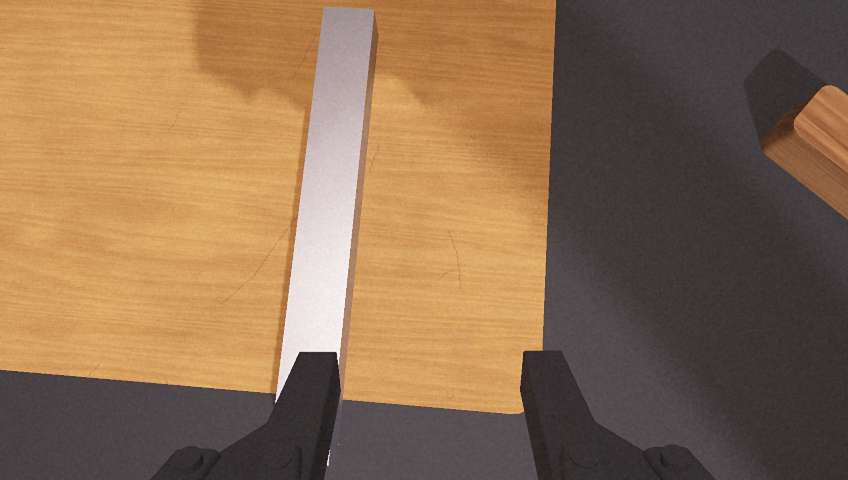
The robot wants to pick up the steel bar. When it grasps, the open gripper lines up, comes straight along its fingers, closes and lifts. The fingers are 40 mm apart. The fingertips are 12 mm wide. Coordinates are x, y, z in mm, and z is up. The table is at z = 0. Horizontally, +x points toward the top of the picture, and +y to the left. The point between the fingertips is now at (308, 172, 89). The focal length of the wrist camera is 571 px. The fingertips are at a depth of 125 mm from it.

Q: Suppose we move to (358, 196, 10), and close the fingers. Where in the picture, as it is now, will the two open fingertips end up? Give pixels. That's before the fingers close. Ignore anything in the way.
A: (313, 231) and (420, 230)

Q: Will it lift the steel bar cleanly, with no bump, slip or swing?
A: No

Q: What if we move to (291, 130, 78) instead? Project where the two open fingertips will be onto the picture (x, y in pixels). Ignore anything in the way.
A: (526, 446) and (700, 446)

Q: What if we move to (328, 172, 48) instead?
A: (362, 299) and (497, 298)
